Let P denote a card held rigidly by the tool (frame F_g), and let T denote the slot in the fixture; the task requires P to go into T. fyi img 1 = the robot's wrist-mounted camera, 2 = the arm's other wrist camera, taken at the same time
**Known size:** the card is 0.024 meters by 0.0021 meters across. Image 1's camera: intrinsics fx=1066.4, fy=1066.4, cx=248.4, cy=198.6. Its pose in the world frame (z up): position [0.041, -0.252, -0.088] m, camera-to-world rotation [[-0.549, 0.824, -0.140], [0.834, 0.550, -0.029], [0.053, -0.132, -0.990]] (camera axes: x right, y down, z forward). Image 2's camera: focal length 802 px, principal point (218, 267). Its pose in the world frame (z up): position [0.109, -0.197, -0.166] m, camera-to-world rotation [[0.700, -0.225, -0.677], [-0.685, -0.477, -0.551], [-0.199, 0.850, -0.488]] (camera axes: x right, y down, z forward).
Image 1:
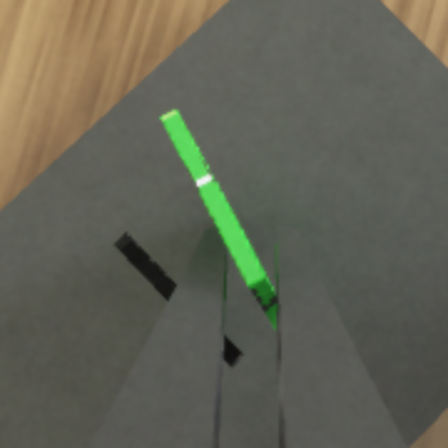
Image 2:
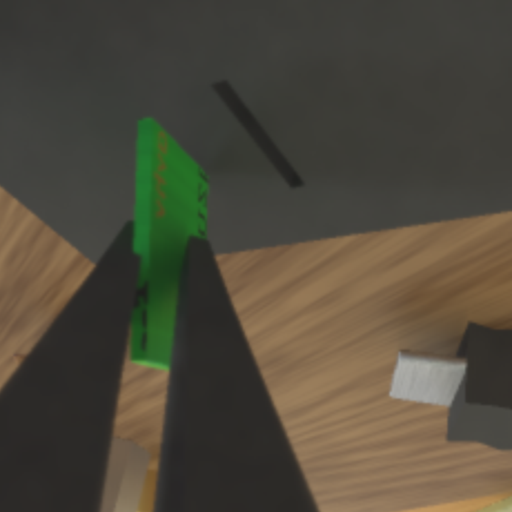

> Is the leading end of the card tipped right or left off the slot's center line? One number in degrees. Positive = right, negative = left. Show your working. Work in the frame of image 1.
Leading end at (261, 281)
30 mm back along its center line: (214, 200)
If it were straight, that would be at (278, 266)
The difference has a component of 63.6 px left
At about 8.84 px/mm, that's 63.6 / 8.84 = 7.2 mm
Its rear end leans asin(7.2 / 30) = 14° that way, so its leading end points right
Final answer: 14

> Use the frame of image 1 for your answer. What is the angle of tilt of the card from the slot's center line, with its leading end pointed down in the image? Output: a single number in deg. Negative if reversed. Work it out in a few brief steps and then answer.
Leading end at (261, 281)
30 mm back along its center line: (214, 200)
If it were straight, that would be at (278, 266)
The difference has a component of 67.9 px up in the image
At about 8.81 px/mm, that's 67.9 / 8.81 = 7.7 mm
Its rear end leans asin(7.7 / 30) = 15° that way, so its leading end points down in the image
Final answer: 15

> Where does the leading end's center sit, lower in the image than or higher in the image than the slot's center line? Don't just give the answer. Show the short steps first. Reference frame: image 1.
Leading end at (261, 281), slot at (178, 299)
Gap along the axis ≈ 4.6 mm
Pushed straight in, it lands at (259, 283)
Its miss has a component of 16.4 px up in the image
Scale that way ≈ 6.99 px/mm
Offset = 16.4 / 6.99 = 2.3 mm
Final answer: higher

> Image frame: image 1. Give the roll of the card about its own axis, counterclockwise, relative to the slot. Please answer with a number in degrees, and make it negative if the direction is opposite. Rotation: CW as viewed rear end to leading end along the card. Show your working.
Across its leading end, its midline runs from (254, 285) to (267, 278)
Matched to the slot, that would run from (255, 286) to (266, 276)
So it's rolled about 17° clockwise
Final answer: -17

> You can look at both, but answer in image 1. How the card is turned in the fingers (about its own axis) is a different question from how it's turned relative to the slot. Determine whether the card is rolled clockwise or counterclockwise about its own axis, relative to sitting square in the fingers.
counterclockwise
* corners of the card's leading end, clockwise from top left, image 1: (218, 216), (231, 209), (307, 351), (293, 359)
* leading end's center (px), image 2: (176, 149)
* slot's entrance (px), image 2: (261, 138)
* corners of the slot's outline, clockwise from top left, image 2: (210, 84), (226, 79), (306, 185), (291, 188)
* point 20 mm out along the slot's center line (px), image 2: (235, 252)
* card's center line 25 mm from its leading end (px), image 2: (172, 319)
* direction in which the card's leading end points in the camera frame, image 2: [0.01, -0.98, 0.21]
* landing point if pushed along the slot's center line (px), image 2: (183, 125)

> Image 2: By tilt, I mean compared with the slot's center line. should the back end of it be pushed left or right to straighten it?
left

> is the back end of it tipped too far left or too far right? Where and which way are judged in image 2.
right
